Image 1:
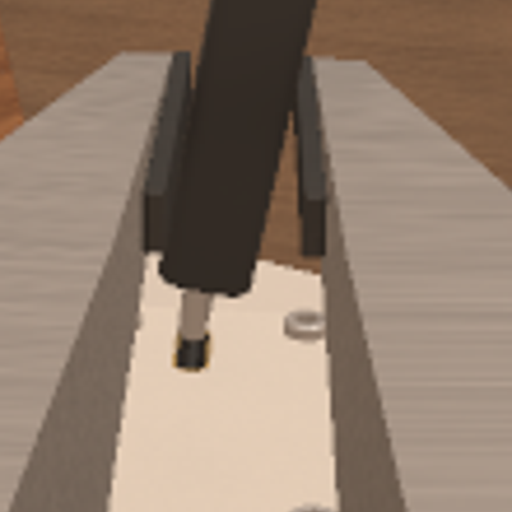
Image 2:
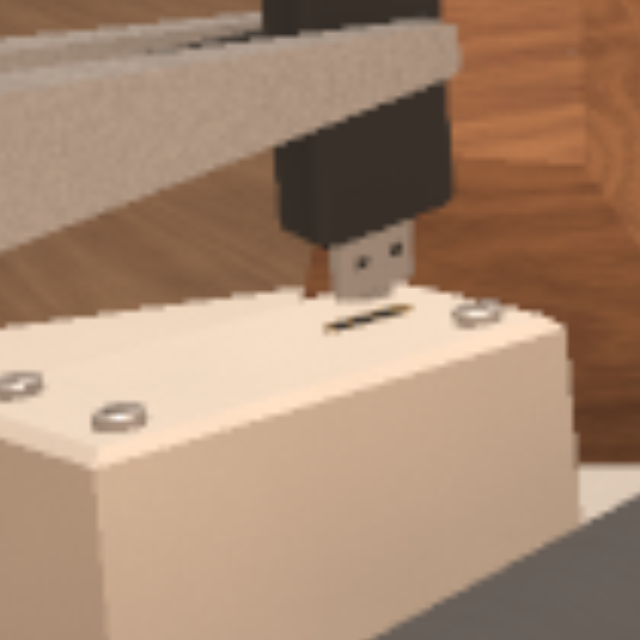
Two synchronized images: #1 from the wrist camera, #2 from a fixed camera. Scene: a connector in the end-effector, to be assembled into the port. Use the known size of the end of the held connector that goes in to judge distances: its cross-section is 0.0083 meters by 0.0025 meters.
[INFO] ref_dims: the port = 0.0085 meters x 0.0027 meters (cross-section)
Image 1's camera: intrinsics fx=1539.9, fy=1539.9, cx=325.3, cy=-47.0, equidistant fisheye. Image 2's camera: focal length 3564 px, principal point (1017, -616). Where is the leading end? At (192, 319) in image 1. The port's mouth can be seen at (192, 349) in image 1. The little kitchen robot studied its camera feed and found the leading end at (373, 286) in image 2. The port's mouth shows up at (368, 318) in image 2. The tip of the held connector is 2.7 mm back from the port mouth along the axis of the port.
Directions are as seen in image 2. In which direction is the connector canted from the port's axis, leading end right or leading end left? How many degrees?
0°

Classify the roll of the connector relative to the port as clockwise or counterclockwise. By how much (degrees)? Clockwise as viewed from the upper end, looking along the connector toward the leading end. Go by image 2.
Counterclockwise, 1°

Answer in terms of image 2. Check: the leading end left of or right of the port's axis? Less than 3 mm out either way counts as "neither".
neither

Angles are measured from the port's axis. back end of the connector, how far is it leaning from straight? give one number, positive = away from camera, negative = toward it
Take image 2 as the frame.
-11°
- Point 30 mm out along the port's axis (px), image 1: (198, 33)
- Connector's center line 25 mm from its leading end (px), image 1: (245, 71)
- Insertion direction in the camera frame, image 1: [-0.04, 0.98, 0.19]
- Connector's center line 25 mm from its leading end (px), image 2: (353, 26)
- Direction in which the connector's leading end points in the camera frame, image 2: [0.04, 0.98, 0.19]
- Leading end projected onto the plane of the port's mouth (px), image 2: (376, 315)
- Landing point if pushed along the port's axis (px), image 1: (192, 345)
